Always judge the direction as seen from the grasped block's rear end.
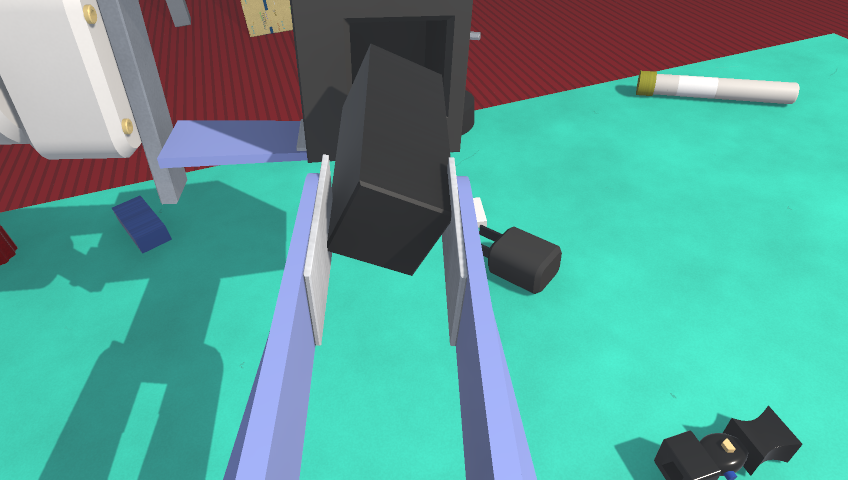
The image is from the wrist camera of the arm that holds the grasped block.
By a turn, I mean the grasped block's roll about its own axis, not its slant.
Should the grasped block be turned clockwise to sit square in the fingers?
no
